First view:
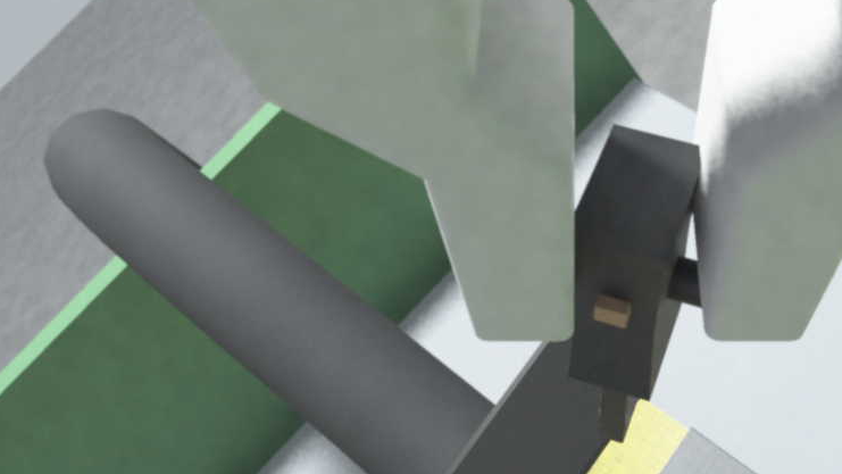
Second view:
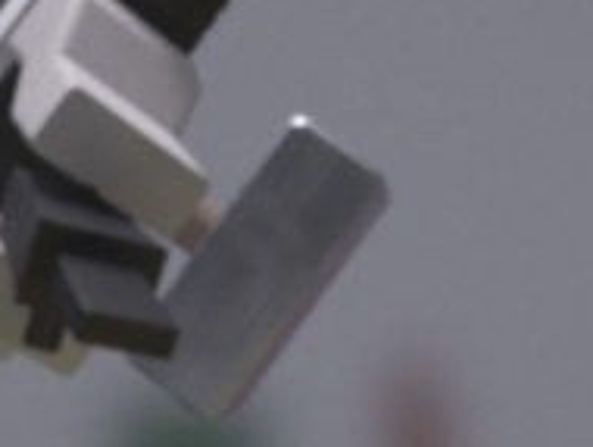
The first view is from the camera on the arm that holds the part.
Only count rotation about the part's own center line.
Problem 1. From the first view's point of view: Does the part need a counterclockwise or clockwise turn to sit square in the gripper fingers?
Counterclockwise

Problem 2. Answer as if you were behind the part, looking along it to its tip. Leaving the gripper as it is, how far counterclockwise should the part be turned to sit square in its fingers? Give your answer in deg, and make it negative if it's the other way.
19

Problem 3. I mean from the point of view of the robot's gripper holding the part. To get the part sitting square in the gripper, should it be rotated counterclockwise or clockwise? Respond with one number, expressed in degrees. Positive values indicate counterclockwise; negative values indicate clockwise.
19

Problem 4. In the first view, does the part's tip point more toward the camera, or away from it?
Away
